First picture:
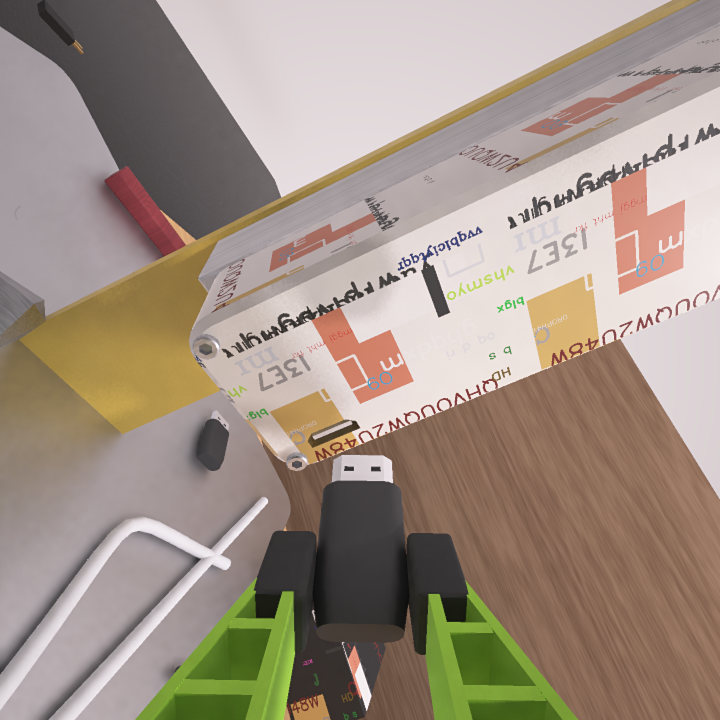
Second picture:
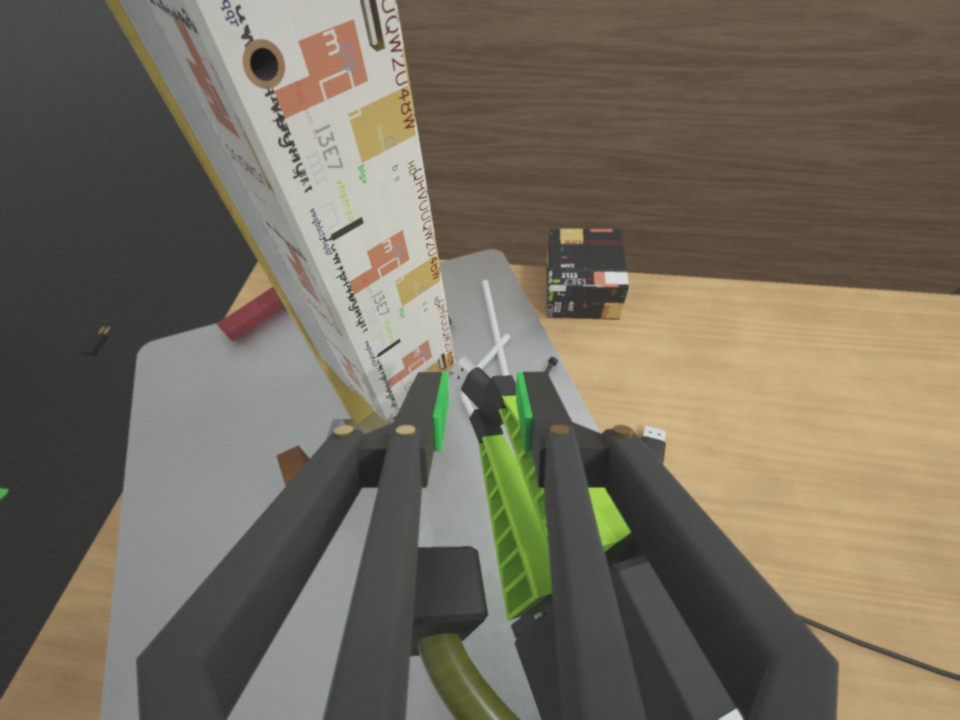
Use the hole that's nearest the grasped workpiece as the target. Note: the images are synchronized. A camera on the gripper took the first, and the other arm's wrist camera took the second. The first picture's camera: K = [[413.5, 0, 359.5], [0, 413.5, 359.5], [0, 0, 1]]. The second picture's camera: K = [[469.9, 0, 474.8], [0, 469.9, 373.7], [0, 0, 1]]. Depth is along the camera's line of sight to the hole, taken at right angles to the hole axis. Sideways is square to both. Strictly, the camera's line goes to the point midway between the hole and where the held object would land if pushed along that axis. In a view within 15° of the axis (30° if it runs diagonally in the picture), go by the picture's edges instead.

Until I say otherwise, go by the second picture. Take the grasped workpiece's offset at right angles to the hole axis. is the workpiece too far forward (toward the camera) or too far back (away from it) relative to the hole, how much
too far forward, 5 mm

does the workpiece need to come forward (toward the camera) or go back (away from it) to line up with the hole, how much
back, 5 mm

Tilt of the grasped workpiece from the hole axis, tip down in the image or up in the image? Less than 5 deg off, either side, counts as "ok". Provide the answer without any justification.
ok

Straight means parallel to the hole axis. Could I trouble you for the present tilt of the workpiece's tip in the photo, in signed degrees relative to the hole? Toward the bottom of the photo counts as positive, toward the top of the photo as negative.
-3°

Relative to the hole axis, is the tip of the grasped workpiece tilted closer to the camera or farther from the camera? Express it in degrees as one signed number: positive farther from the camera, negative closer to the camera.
-8

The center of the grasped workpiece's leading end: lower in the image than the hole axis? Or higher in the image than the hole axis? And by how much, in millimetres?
Higher, 4 mm

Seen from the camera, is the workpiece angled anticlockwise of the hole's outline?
No

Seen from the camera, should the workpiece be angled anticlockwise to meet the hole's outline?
Yes

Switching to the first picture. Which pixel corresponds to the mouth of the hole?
[332, 432]

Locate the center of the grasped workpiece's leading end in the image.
[362, 460]

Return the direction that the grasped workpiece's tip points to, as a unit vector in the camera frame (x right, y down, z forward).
[0.02, -0.59, 0.81]

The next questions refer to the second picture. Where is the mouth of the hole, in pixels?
[442, 362]

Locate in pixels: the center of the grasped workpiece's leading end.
[457, 366]

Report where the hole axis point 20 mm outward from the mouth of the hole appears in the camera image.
[466, 385]

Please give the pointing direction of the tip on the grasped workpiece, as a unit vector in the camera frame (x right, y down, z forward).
[-0.67, -0.67, 0.32]

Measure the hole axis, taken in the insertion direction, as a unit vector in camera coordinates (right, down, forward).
[-0.67, -0.59, 0.44]

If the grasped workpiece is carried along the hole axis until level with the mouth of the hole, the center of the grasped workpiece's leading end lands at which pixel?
[443, 353]

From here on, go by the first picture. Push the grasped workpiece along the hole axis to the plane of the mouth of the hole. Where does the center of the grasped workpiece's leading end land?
[357, 428]

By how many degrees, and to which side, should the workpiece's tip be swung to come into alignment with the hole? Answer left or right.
8 degrees, left

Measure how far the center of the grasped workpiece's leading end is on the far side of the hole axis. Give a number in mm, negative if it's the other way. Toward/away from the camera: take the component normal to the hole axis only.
0

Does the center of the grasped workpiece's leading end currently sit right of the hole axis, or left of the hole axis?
Right

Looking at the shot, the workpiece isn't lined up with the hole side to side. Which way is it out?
Right
